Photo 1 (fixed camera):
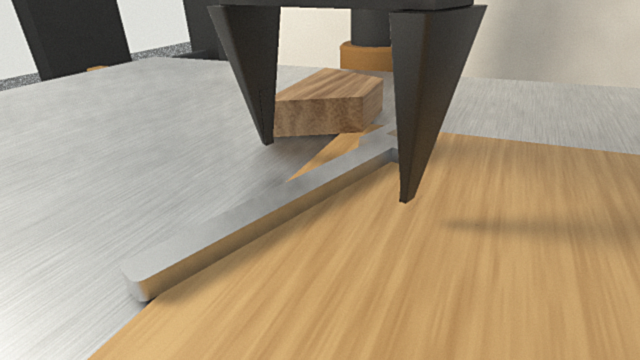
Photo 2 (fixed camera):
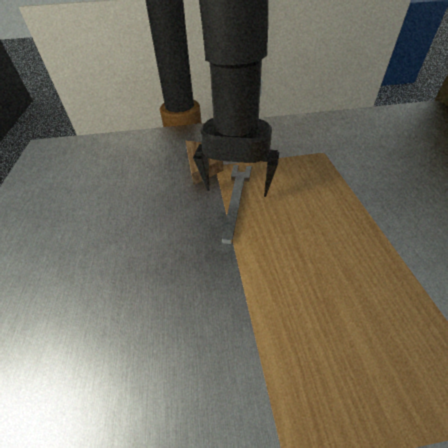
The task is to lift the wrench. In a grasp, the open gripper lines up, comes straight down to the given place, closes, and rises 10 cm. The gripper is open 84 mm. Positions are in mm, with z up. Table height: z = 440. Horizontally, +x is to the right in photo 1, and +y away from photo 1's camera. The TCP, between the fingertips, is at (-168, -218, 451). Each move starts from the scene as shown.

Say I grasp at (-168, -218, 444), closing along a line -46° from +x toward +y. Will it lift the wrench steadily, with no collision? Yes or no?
Yes

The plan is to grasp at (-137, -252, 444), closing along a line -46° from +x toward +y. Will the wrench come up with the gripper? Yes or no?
No

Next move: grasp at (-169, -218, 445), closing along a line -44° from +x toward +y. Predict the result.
It's held firmly, and lifts cleanly.

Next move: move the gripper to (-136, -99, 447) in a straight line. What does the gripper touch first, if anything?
The trapezoidal block

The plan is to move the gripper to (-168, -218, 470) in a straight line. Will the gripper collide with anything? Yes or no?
No
